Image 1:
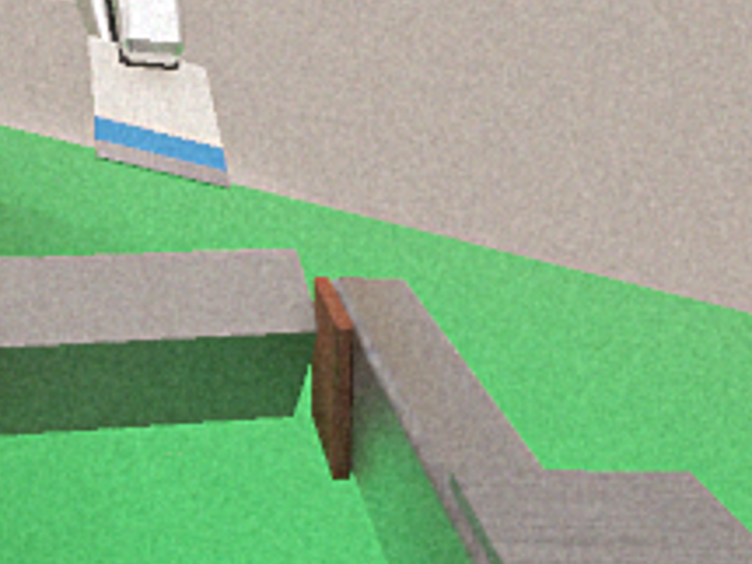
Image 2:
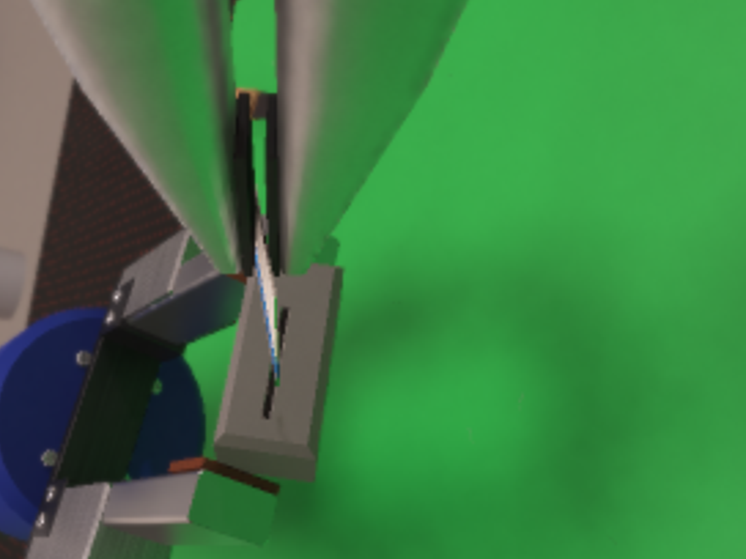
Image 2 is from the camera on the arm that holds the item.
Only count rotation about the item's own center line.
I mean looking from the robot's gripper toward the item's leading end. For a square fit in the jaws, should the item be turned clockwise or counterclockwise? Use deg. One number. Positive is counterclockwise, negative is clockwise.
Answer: -11

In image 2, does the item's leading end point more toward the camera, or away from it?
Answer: away

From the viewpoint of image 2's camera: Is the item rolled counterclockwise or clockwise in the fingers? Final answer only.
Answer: counterclockwise

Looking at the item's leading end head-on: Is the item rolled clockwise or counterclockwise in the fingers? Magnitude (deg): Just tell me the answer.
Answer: clockwise, 11°

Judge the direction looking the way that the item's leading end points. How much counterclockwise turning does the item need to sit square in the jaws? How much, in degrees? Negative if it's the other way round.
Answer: -11
